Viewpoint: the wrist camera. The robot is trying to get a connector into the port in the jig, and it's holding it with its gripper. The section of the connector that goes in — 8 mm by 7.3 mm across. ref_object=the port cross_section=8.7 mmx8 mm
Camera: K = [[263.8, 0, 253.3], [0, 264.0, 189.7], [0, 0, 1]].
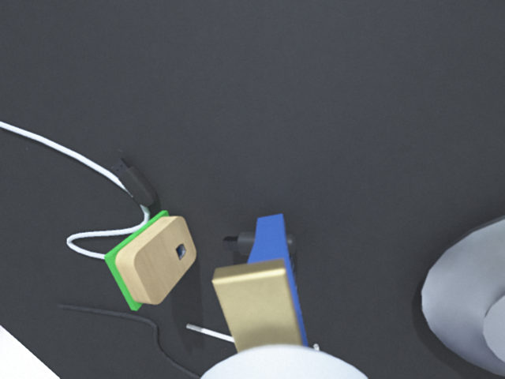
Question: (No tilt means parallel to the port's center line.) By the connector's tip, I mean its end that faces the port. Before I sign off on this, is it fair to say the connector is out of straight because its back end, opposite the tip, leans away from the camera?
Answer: Yes
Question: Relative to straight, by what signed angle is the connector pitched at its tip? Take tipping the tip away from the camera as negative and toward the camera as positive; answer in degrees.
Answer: +3°
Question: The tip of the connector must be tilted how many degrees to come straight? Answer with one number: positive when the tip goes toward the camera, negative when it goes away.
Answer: -3°
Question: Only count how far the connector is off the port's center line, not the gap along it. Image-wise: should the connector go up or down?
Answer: Down
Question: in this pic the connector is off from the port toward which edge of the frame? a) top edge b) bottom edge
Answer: a
